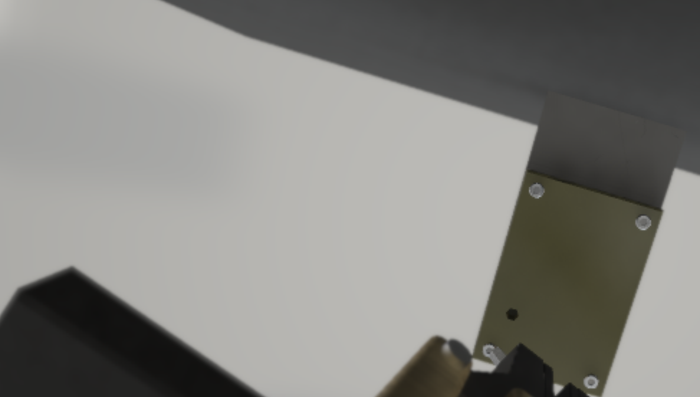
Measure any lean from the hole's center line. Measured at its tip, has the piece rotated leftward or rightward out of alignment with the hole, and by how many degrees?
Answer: Leftward, 16°

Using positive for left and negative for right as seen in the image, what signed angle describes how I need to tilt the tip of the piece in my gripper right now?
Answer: -16°

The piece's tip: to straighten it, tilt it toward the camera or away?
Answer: Toward, by 13°.

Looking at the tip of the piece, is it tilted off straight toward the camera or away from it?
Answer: Away
